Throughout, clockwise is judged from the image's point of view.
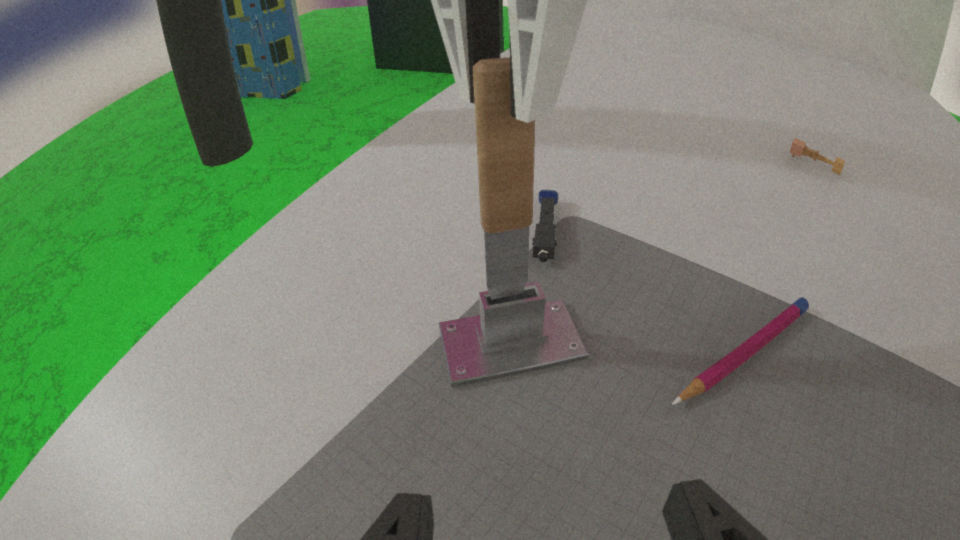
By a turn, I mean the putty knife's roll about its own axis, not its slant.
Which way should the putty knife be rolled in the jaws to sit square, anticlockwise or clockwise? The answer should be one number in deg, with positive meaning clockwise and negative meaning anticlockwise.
-30
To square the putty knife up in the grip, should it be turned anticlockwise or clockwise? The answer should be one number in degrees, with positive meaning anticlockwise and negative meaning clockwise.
30
